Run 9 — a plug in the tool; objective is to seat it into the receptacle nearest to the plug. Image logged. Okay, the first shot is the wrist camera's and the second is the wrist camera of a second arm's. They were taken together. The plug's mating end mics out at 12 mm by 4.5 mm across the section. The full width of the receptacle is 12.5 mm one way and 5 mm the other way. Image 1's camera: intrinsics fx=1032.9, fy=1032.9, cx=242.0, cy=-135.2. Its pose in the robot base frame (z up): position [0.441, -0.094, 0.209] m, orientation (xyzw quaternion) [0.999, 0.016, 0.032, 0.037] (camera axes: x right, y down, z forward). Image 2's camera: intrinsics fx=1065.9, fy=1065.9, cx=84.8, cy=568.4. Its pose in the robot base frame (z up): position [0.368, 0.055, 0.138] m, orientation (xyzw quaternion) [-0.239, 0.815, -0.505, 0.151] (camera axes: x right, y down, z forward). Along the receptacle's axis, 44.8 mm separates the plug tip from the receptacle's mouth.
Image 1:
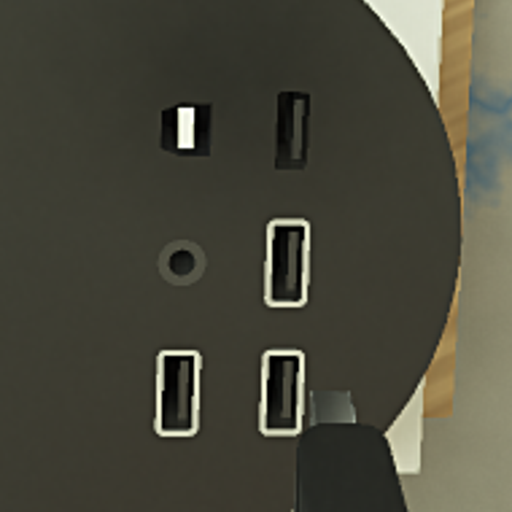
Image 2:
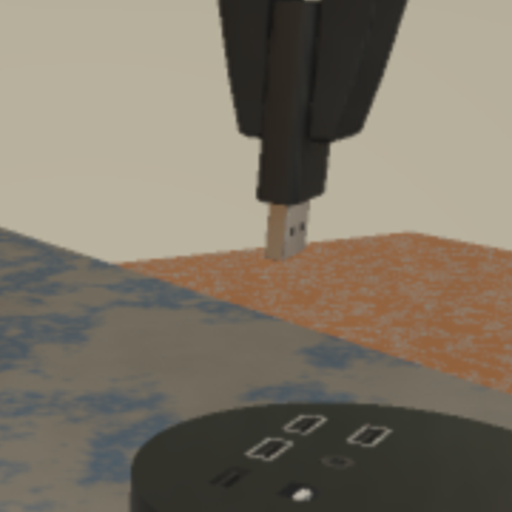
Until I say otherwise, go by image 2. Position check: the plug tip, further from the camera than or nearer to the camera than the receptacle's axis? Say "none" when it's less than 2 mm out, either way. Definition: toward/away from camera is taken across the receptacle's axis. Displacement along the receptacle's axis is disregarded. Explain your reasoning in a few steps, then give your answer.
Image 2: tip at (284, 254), receptacle at (270, 448)
Image 1: tip at (328, 441), receptacle at (287, 263)
Let g be the gap along the axis, d the offset away from image 2's camera, and s the offset to the right in image 2
s ≈ 0.0 mm
In image 2 it looks 42.2 mm out along the axis: 0.94 g + 0.34 d = 42.2
In image 1 it looks 19.7 mm out along the axis: 0.44 g + 0.89 d + 0.12 s = 19.7
Solving: g = 44.9 mm, d = -0.1 mm
Answer: none

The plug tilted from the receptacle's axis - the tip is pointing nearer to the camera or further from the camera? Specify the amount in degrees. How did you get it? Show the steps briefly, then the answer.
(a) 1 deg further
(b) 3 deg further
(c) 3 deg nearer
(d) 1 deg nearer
If it were straight, the plug would be seen about 80° from end-on
It's seen about 77° from end-on
Its back end leans 80 - 77 = 3° nearer to the camera, so its tip points further from the camera
Answer: b

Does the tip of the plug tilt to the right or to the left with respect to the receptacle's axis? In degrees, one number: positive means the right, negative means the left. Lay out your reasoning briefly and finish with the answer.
Tip at (284, 254)
30 mm back along its center line: (300, 105)
If it were straight, that would be at (296, 104)
The difference has a component of 3.8 px to the right
At about 4.96 px/mm, that's 3.8 / 4.96 = 0.8 mm
Its back end leans asin(0.8 / 30) = 2° that way, so its tip points to the left
Answer: -2
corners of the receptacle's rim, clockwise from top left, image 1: (273, 225), (304, 225), (301, 301), (270, 301)
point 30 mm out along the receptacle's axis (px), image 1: (312, 369)
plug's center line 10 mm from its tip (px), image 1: (338, 496)
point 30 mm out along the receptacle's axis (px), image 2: (279, 322)
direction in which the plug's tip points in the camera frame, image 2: [-0.01, 0.86, 0.50]
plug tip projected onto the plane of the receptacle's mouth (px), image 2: (270, 448)
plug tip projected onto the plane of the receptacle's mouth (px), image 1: (287, 263)

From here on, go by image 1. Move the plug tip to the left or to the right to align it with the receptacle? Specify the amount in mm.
0.0 mm
